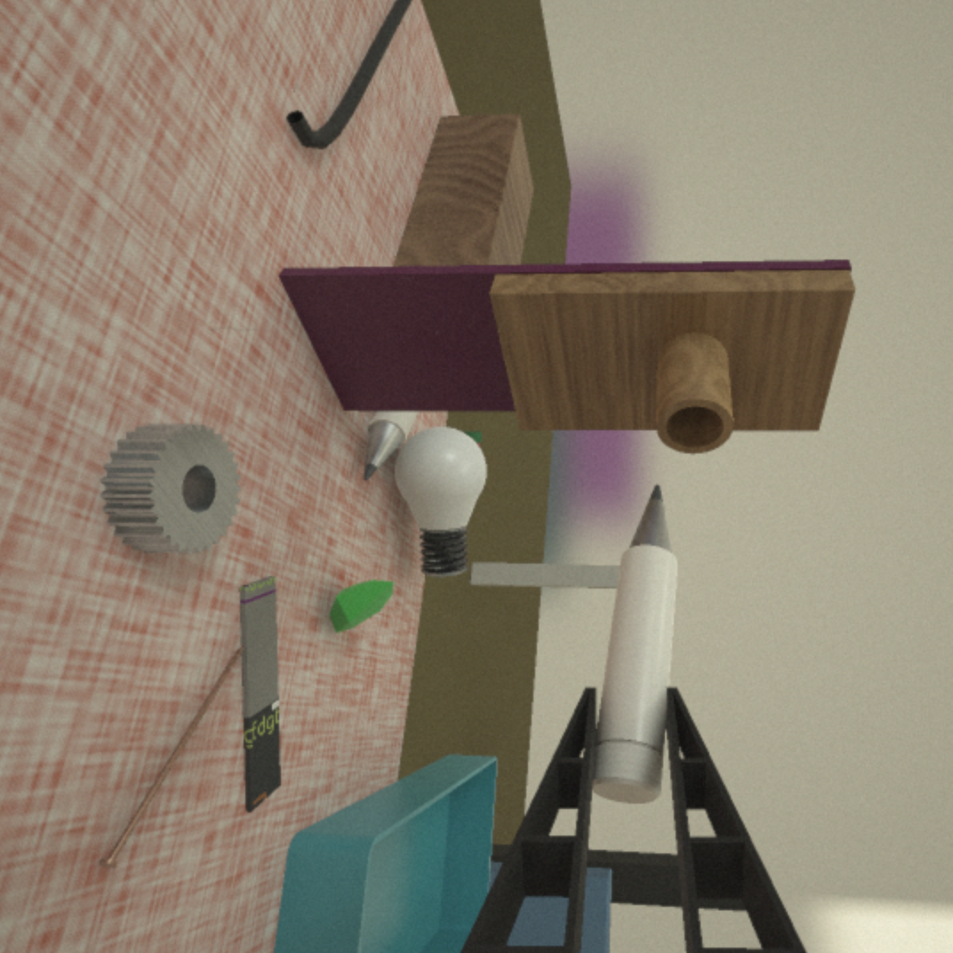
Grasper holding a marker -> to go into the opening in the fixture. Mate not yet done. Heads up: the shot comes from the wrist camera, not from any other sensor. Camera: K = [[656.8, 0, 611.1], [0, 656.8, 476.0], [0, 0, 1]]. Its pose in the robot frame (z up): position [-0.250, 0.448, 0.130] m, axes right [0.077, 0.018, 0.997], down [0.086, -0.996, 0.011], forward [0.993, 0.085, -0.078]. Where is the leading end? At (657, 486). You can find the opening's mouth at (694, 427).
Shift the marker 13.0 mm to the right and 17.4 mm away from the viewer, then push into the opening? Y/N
No. That move goes the wrong way. Tilt the marker's tail end 3.9° to the right, pivoting on its leading end. Move the marker 13.0 mm to the right and 17.4 mm toward the viewer. Then slide it straight in.

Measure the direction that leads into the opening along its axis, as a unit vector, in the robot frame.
[0.59, 0.81, 0.00]

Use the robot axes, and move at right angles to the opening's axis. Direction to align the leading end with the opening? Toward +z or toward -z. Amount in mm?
12.6 mm +z

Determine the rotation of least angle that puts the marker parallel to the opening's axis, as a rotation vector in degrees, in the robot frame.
[-3, 2, 0]

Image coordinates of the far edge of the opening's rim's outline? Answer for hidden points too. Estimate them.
(694, 447)

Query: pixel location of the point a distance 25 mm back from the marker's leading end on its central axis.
(651, 543)

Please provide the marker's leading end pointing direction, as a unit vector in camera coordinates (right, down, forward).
[0.13, -0.75, 0.65]

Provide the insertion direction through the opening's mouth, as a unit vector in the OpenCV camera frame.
[0.06, -0.75, 0.66]

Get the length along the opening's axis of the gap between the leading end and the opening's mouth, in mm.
11.6

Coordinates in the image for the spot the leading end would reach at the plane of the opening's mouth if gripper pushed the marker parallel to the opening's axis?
(657, 462)

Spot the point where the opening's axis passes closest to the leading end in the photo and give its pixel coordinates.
(695, 452)
